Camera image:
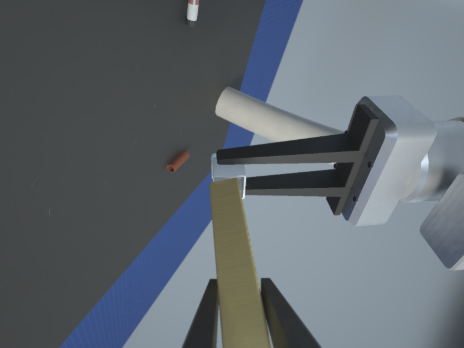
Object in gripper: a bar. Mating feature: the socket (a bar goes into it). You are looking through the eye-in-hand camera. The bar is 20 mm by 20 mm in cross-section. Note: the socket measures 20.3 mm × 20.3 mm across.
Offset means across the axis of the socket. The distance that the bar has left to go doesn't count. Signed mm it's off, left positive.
2.5 mm
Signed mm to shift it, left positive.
-2.5 mm
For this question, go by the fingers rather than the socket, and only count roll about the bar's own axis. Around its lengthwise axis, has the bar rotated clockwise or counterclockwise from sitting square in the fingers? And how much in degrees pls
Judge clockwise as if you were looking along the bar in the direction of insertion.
counterclockwise, 9.6 degrees
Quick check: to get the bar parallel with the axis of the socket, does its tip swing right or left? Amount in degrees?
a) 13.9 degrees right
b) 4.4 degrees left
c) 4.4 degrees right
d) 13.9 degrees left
c
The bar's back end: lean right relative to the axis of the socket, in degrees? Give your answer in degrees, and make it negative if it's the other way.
4.4
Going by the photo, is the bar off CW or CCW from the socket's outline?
It's off 10.6° CCW.
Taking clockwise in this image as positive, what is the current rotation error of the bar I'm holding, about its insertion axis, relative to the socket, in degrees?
-10.6°
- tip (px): (225, 190)
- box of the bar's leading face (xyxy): [208, 177, 241, 202]
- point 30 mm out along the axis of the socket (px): (230, 220)
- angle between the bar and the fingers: 41.6 degrees
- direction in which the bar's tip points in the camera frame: [-0.11, -0.64, 0.76]
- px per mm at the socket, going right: 1.4
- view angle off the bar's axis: 43.6 degrees
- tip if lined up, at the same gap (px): (229, 190)
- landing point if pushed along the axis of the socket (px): (225, 188)
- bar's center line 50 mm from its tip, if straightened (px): (227, 251)
